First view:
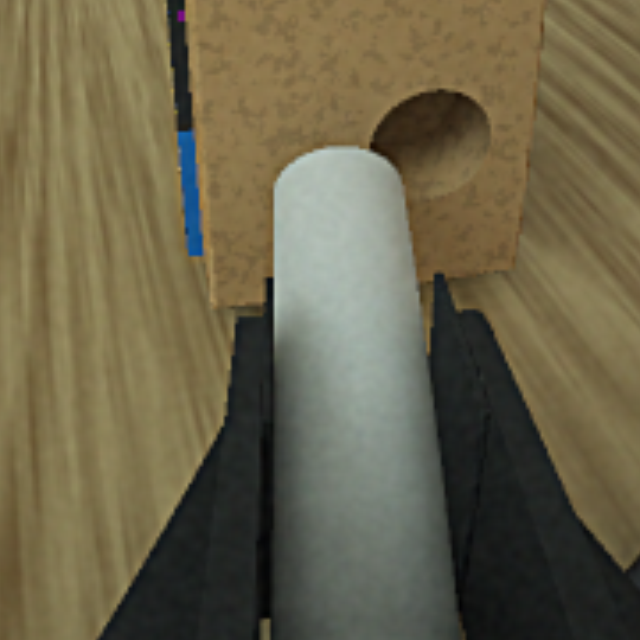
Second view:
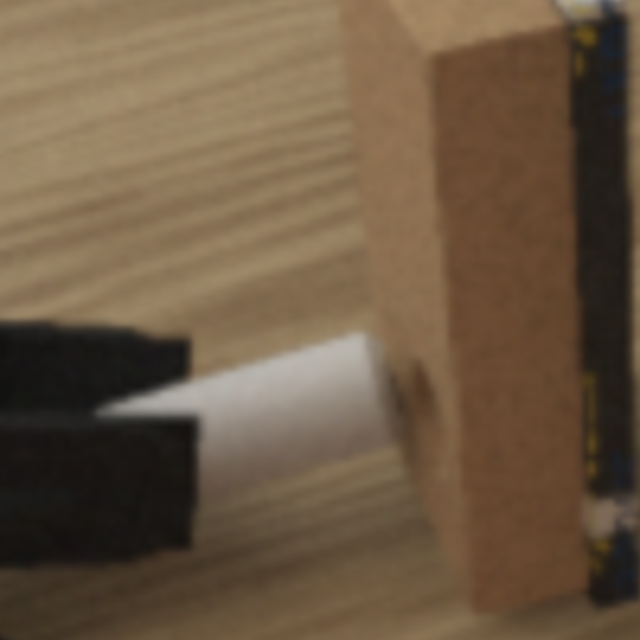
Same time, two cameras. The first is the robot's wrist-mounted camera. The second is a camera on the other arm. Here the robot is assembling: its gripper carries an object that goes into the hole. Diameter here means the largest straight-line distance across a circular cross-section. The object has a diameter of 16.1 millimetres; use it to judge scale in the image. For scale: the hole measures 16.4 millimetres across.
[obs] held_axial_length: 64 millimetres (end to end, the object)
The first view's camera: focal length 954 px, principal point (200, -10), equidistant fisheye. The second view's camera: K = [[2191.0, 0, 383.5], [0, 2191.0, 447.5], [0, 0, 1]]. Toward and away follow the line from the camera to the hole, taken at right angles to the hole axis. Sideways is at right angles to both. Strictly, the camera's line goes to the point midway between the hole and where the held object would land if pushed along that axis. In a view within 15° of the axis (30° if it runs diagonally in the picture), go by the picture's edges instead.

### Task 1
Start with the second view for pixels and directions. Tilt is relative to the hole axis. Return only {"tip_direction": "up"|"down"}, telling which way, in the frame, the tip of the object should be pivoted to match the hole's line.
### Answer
{"tip_direction": "down"}
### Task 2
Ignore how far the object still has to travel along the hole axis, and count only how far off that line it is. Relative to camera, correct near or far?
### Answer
Near
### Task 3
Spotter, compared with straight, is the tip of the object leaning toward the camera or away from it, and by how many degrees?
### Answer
Toward the camera, 12.6°
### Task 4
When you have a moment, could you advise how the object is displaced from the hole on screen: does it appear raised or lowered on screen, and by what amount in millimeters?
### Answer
Raised, 5.6 mm
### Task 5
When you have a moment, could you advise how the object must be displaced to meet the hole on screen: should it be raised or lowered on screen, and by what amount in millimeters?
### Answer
Lowered, 5.6 mm
